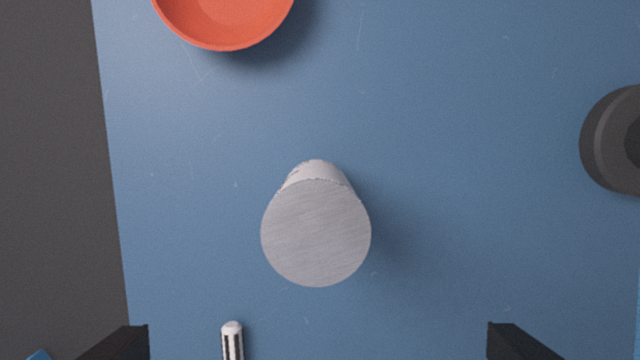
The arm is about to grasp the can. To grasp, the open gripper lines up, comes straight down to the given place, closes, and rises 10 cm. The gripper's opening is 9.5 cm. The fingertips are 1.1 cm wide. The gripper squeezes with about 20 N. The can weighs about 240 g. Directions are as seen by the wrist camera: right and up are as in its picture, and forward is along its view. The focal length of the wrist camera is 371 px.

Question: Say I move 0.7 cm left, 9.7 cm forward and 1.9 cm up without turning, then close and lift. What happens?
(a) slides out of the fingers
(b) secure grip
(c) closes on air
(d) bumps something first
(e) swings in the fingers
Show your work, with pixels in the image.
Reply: Open fingertips: (217, 227) and (392, 227)
Their height above the table: 11.0 cm
Way in: clear.
The fingers overlap it by 2.4 cm from their tips.
Width at the pads: 5.3 cm
Once gripped, the pads press on it head-on.
Weight: about 240 g
Center of mass: (316, 206), 0.3 cm horizontally from the middle of where it's gripped
The pads can hold that.
Answer: b
